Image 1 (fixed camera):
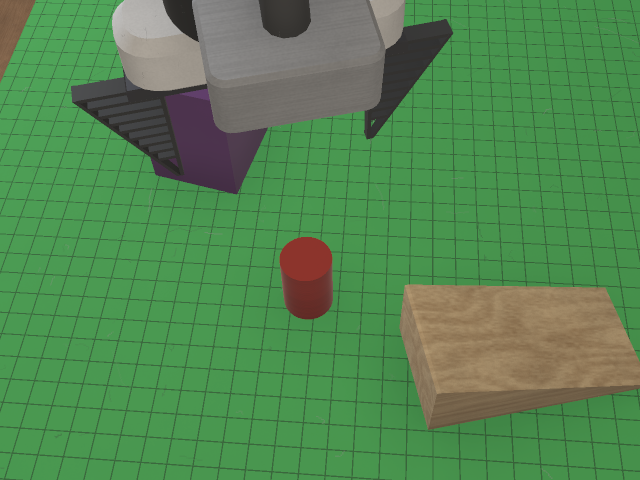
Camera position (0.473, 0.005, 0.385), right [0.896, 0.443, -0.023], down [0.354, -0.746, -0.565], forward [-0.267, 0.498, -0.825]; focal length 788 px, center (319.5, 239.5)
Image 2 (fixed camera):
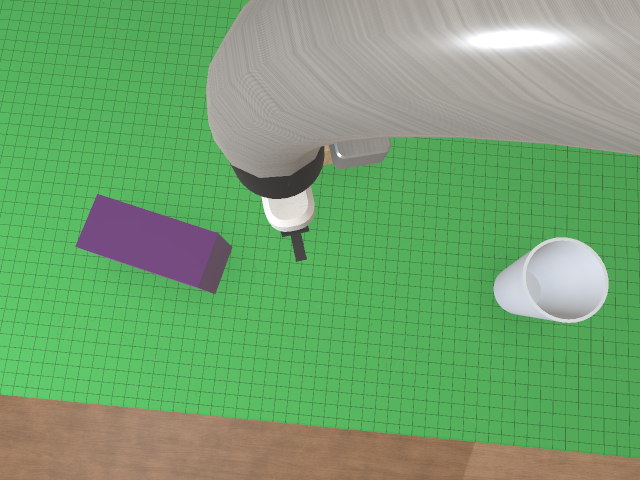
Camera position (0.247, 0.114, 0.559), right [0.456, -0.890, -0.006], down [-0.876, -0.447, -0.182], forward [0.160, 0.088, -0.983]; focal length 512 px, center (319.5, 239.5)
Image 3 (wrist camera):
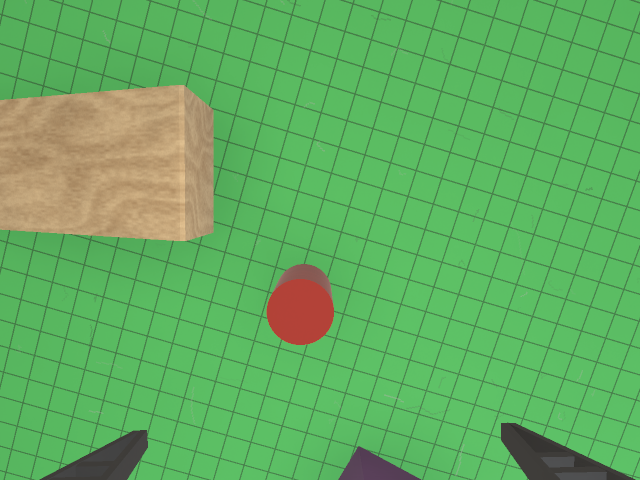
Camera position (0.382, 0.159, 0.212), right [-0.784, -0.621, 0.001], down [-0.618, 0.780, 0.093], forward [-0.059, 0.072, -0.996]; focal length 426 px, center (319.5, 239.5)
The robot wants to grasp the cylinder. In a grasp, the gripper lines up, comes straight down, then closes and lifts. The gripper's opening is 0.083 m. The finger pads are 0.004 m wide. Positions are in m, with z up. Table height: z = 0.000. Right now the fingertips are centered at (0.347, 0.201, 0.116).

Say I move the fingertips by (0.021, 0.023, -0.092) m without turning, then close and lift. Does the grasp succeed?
No

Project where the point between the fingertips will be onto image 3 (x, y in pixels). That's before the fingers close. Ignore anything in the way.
(253, 333)
